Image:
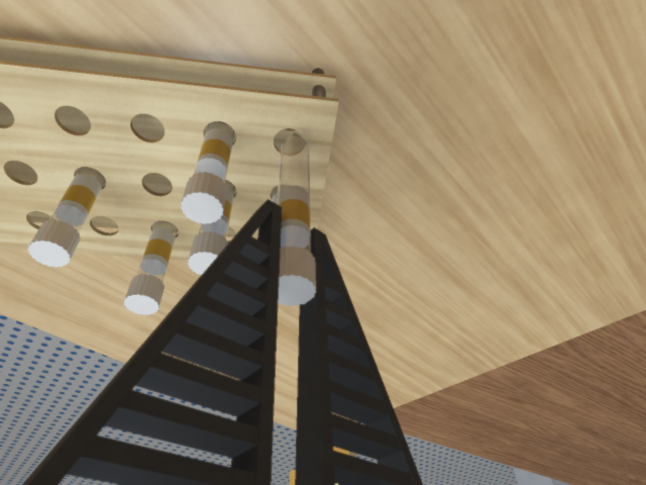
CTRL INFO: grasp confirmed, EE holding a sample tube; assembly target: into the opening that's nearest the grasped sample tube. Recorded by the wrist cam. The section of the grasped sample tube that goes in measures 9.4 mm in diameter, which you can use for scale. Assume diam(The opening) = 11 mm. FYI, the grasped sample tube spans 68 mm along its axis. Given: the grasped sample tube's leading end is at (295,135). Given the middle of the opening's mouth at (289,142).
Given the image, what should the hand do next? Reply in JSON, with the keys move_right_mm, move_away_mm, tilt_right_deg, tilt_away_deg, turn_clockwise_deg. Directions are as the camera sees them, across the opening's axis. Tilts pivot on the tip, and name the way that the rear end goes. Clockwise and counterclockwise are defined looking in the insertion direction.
{"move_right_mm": -2.0, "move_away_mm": 3.0, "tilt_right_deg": 0, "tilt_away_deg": 0, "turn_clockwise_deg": 0}

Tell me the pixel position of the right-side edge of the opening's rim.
(305,143)

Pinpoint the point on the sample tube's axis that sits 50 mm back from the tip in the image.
(292,238)

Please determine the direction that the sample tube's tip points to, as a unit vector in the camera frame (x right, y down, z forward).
[-0.03, -0.72, 0.69]

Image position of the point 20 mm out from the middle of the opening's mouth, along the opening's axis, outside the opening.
(287,177)

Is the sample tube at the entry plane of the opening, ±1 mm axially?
yes

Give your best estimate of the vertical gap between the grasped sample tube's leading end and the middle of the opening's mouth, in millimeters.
0.2 mm

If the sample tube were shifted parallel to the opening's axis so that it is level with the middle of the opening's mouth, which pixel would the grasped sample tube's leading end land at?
(295,135)

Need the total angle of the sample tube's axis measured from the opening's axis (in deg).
0.0 degrees
